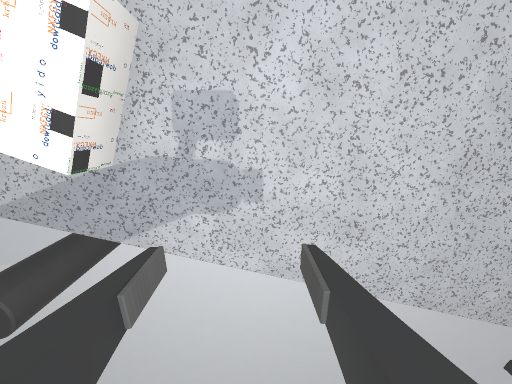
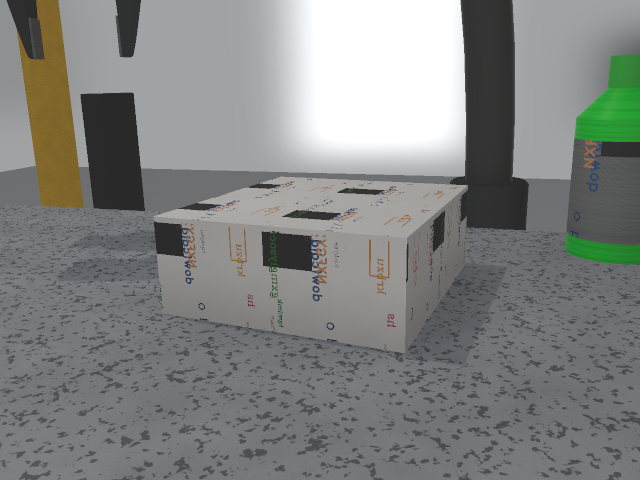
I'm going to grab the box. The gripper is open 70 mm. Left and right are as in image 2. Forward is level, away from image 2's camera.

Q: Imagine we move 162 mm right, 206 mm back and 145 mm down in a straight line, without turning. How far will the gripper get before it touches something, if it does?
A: About 204 mm
